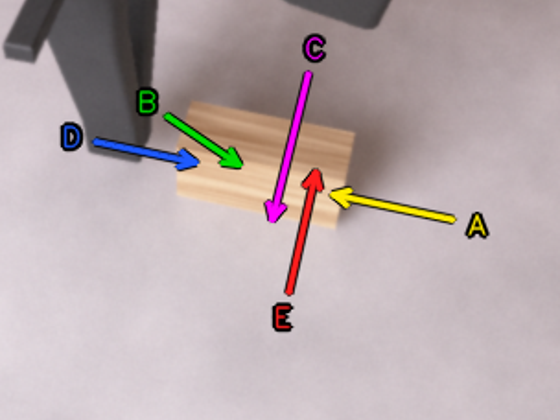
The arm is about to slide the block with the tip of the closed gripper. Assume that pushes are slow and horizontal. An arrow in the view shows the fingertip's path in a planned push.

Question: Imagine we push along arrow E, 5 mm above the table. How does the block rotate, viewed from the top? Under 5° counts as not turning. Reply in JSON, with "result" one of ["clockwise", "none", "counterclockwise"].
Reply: {"result": "counterclockwise"}
